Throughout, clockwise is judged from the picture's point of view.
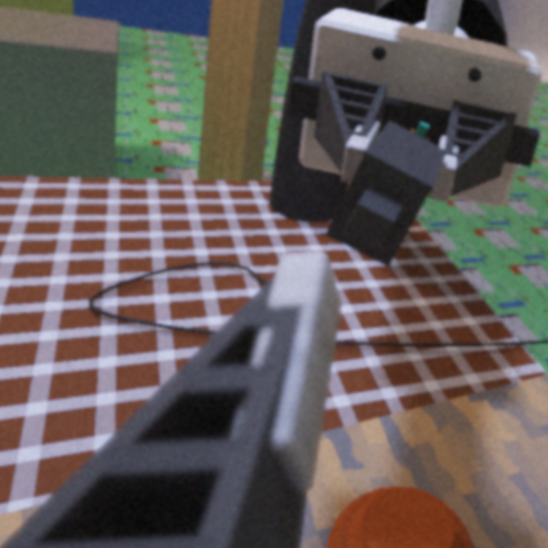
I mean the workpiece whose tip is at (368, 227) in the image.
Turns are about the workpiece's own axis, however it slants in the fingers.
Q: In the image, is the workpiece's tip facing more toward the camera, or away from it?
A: toward
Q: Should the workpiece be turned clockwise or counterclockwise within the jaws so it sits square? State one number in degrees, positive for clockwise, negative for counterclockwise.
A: -15
